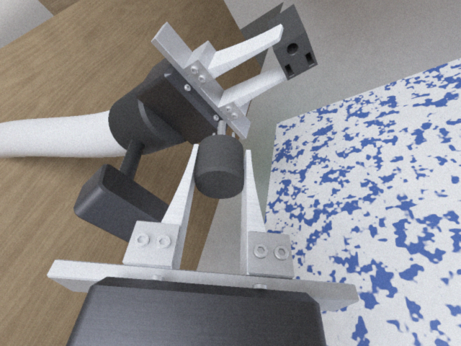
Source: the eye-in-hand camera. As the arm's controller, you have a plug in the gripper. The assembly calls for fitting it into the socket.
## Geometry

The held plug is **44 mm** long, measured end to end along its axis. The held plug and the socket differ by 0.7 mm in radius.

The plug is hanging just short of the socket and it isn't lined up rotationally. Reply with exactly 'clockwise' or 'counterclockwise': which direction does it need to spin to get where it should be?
counterclockwise
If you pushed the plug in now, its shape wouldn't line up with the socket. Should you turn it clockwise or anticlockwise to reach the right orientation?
Turn it anticlockwise.
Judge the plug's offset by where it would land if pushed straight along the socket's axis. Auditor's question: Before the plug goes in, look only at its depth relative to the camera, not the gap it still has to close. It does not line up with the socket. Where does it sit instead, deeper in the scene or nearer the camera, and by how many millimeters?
Deeper in the scene, 27.2 mm
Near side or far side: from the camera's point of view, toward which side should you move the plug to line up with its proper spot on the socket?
Near side
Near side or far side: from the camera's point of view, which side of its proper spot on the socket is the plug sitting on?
Far side
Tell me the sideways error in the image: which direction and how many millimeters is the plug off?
Left, 48.0 mm
